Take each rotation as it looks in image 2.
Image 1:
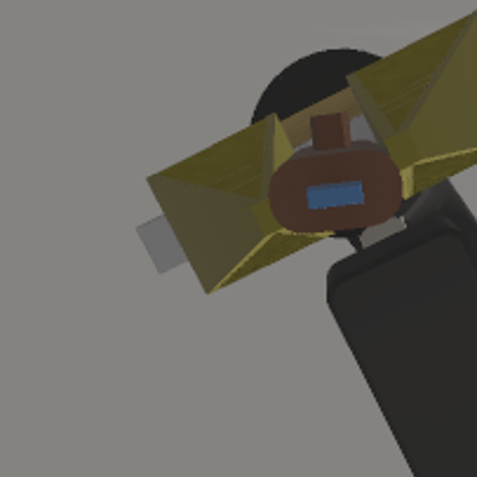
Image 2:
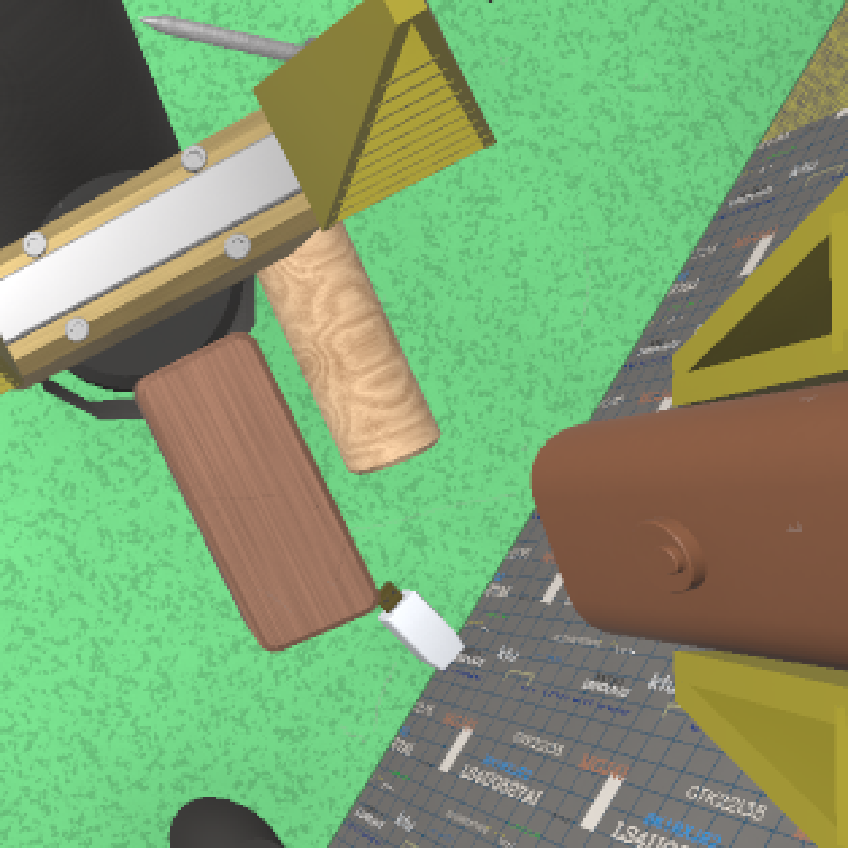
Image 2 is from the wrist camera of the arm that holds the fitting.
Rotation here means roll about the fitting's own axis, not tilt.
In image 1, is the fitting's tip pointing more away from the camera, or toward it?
toward

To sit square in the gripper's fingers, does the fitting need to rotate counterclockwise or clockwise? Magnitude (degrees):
19.4° clockwise

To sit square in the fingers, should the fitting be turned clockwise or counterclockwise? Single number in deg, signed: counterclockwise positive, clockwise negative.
-19.4
